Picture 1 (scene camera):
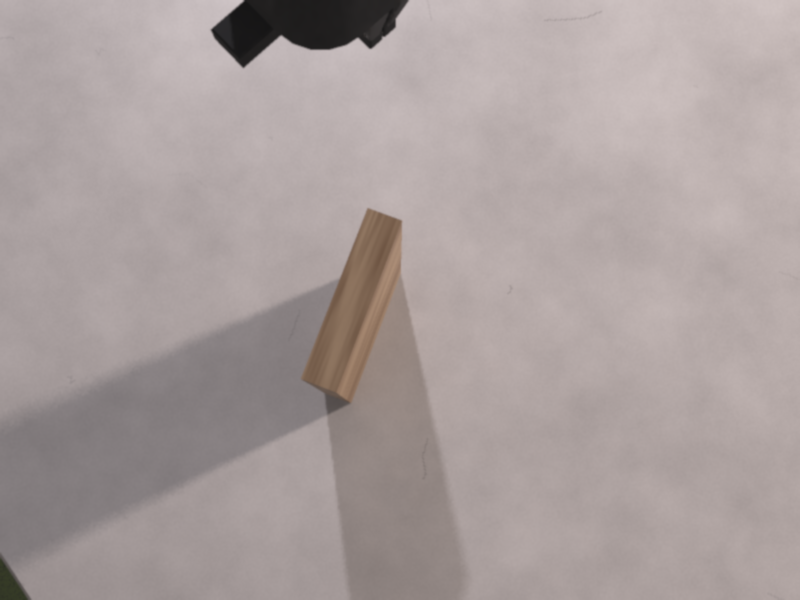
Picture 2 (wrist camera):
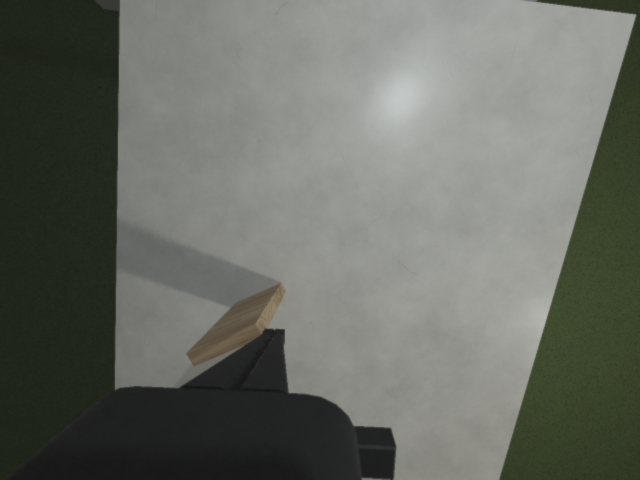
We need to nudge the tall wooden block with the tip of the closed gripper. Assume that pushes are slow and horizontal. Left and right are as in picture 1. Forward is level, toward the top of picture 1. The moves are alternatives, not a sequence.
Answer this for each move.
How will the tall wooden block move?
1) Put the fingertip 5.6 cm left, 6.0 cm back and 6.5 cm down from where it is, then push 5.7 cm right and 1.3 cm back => It starts to tip over.
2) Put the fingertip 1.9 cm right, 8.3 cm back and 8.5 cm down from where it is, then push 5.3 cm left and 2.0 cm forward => It starts to tip over.
